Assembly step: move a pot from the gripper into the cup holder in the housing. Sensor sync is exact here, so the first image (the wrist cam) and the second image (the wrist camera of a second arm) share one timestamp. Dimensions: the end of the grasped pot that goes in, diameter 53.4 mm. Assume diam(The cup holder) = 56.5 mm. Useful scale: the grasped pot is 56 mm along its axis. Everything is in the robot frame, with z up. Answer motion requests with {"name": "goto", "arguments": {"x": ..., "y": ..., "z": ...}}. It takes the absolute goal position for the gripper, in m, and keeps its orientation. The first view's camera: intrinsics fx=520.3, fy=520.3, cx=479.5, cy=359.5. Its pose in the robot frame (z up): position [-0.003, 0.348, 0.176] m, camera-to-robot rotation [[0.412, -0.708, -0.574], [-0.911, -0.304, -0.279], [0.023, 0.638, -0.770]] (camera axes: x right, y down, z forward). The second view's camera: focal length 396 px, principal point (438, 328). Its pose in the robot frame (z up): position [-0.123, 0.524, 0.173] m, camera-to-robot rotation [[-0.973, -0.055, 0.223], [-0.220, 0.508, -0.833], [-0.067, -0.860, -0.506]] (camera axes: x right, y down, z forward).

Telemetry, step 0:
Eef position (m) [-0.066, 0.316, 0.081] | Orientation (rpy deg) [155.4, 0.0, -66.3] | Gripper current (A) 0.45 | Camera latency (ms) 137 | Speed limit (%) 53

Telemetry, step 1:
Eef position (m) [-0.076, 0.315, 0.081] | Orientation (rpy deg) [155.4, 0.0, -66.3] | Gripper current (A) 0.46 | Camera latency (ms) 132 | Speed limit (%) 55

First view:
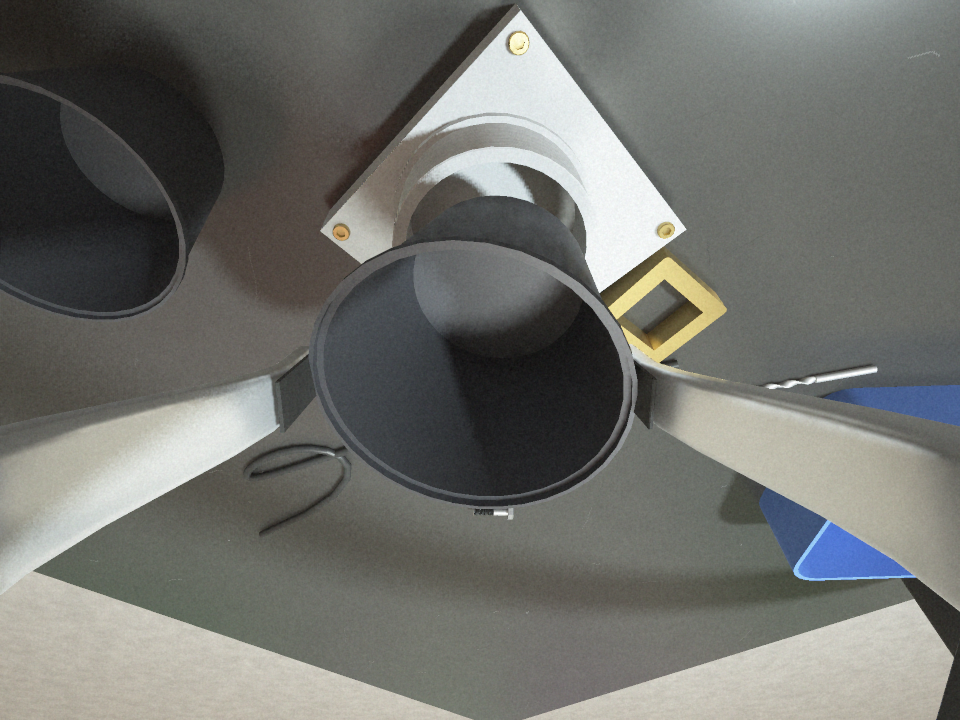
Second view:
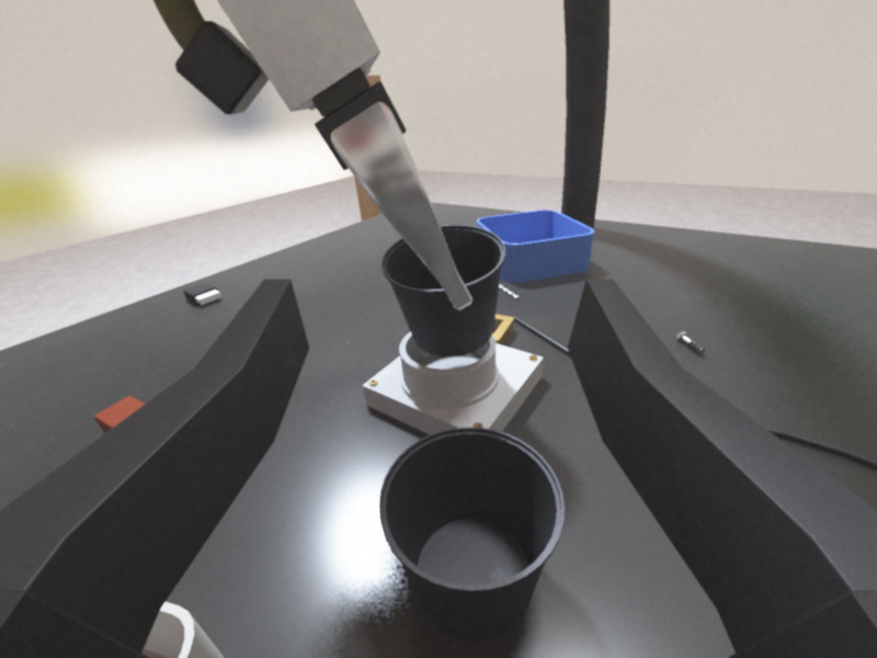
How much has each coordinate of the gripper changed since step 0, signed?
[-0.010, -0.001, 0.000]
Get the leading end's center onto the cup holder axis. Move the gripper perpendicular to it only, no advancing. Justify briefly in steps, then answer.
Now at [-0.076, 0.315, 0.081]
Move by [0.004, 0.002, 0.000]
x: -0.076 + 0.004 = -0.072
y: 0.315 + 0.002 = 0.317
z: 0.081 + 0.000 = 0.081
Answer: {"name": "goto", "arguments": {"x": -0.072, "y": 0.317, "z": 0.081}}
